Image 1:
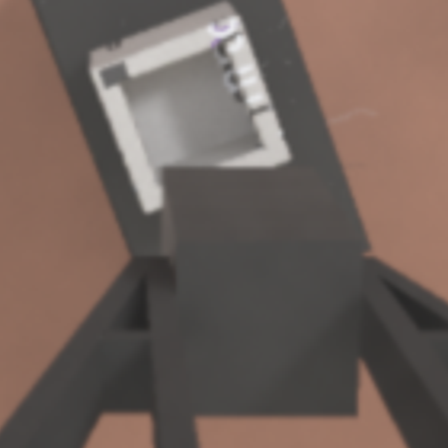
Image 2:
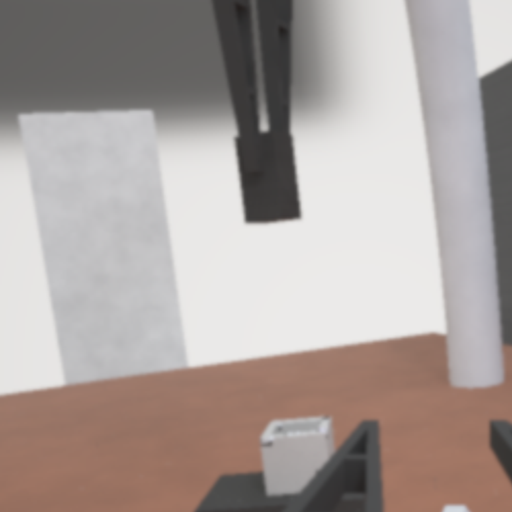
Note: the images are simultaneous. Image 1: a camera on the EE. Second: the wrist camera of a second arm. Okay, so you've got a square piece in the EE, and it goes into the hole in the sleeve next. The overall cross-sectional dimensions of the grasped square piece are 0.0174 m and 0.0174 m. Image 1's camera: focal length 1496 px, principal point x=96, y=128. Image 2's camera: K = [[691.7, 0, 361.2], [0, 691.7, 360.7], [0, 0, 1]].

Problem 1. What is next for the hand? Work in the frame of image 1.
Turn the square piece 21 degrees anticlockwise, as seen from its tail end. Then push it straight in.
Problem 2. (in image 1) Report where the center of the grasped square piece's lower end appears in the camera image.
x=235, y=239
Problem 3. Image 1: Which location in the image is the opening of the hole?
x=191, y=115
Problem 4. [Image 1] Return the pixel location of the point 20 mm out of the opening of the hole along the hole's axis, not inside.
x=198, y=137
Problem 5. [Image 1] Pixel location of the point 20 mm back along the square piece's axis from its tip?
x=253, y=287
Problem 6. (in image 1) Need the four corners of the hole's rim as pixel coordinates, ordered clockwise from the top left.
x=117, y=83, x=225, y=42, x=264, y=148, x=157, y=187
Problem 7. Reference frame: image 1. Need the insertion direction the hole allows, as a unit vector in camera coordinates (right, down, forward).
[0.00, -0.18, 0.98]
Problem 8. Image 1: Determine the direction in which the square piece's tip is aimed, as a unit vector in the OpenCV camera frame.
[0.00, -0.18, 0.98]
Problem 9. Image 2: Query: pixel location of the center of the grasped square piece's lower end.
x=273, y=221
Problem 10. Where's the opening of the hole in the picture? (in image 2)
x=296, y=426
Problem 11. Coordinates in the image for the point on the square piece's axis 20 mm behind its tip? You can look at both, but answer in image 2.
x=268, y=171
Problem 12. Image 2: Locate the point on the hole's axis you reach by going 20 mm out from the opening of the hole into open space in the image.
x=291, y=381
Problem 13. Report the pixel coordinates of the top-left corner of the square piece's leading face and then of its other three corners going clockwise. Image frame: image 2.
x=244, y=224, x=282, y=219, x=302, y=219, x=266, y=224
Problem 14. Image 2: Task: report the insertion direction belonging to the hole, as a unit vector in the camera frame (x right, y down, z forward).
[0.10, 0.98, 0.16]
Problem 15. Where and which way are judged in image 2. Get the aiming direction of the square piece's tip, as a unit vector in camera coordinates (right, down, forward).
[0.10, 0.98, 0.16]
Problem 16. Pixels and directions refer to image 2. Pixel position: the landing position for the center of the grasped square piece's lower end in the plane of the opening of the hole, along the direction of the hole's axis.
x=298, y=426
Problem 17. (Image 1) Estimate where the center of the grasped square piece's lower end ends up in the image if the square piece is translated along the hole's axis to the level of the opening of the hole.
x=190, y=113
